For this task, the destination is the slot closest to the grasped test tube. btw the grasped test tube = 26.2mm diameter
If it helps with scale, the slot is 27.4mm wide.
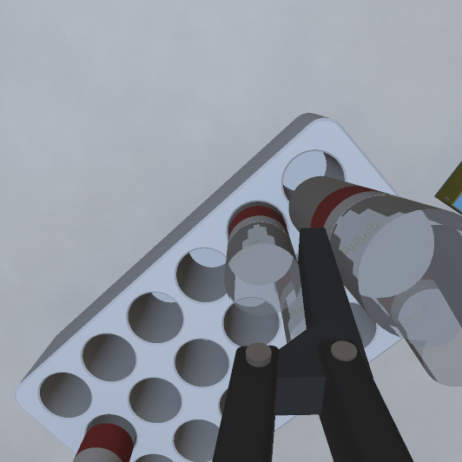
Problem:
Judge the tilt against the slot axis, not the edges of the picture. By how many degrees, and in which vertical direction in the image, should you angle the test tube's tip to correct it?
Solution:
6° up

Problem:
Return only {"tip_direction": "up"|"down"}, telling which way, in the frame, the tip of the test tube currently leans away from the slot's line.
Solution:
{"tip_direction": "down"}

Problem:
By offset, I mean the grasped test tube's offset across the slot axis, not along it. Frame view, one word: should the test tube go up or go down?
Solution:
up

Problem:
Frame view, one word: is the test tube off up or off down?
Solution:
down

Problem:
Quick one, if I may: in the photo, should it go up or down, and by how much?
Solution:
Up, 8 mm

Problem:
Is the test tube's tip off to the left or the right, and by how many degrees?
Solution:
The left, 2°

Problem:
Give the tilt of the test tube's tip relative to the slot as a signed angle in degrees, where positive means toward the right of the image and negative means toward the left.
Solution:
-2°

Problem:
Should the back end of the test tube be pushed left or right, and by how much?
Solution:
Left, 2°
